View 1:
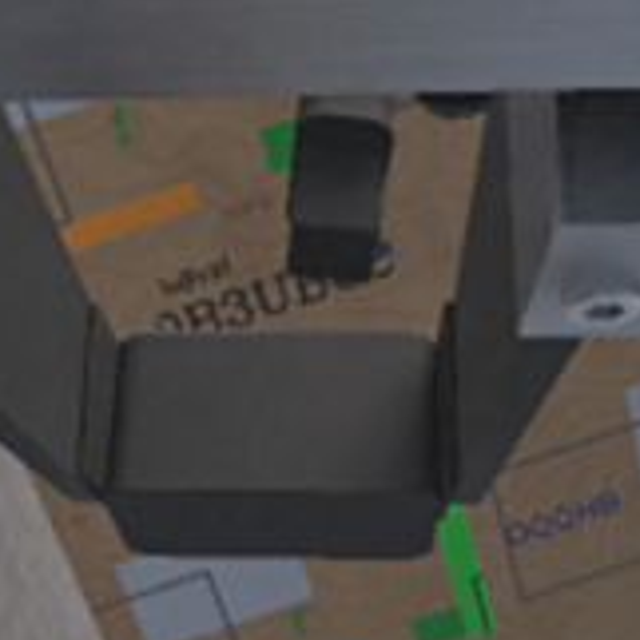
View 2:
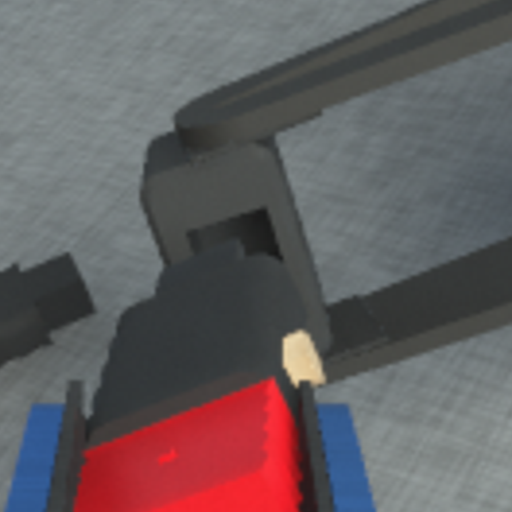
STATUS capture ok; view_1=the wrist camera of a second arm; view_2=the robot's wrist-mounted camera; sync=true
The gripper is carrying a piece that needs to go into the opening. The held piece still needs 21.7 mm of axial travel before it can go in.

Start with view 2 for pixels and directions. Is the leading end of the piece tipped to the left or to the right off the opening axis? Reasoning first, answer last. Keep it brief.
Leading end at [217, 288]
50 mm back along its center line: [195, 423]
If it were straight, that would be at [218, 436]
The difference has a component of 22.5 px to the left
At about 7.41 px/mm, that's 22.5 / 7.41 = 3.0 mm
Its rear end leans asin(3.0 / 50) = 3° that way, so its leading end points to the right
So: Right

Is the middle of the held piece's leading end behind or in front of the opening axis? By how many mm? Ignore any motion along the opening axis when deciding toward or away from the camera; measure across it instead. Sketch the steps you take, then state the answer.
View 2: leading end at [217, 288], opening at [238, 257]
View 1: leading end at [331, 255], opening at [301, 364]
Let g be the gap along the axis, d the offset away from view 2's camera, and s the offset to the right in view 2
s ≈ -4.0 mm
In view 2 it looks 5.1 mm out along the axis: 0.37 g + 0.93 d + 0.02 s = 5.1
In view 1 it looks 17.5 mm out along the axis: 0.87 g - 0.17 d + 0.47 s = 17.5
Solving: g = 21.7 mm, d = -3.1 mm
So: In front, 3.1 mm

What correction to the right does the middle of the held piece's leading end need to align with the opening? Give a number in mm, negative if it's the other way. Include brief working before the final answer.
Leading end at [217, 288], opening at [238, 257]
Gap along the axis ≈ 21.7 mm
Pushed straight in, it lands at [216, 241]
Its miss has a component of 21.4 px to the left
Scale that way ≈ 5.42 px/mm
Offset = 21.4 / 5.42 = 3.9 mm
So: +3.9

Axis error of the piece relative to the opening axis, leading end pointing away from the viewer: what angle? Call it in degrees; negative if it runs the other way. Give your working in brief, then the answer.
If it were straight, the piece would be seen about 23° from end-on
It's seen about 21° from end-on
Its rear end leans 23 - 21 = 2° toward the viewer, so its leading end points away from the viewer
So: +2

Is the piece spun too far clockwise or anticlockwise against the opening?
anticlockwise

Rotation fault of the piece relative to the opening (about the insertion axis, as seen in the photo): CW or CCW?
CCW

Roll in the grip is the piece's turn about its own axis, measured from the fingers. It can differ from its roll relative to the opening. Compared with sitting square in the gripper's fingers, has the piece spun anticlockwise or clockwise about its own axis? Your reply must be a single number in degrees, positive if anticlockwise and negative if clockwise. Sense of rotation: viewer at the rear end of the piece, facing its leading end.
+25
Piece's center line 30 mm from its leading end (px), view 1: [342, 116]
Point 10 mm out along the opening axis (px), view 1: [302, 307]
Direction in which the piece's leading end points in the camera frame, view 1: [-0.10, 0.87, -0.49]
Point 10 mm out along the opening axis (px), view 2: [239, 278]
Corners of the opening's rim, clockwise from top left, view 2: [185, 232], [266, 206], [290, 281], [212, 305]
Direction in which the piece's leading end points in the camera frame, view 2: [0.08, -0.47, 0.88]
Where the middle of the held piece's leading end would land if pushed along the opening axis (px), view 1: [330, 373]
